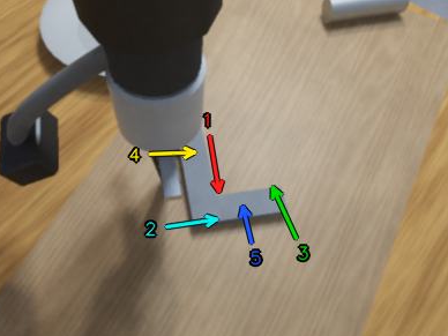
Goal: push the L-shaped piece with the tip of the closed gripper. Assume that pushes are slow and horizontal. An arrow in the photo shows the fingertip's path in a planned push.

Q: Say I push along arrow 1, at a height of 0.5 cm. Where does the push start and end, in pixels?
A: From (209, 136) to (219, 191)

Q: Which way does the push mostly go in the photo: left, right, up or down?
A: down

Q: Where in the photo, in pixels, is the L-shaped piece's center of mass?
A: (217, 186)

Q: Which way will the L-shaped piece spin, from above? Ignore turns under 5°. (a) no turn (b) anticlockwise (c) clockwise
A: a
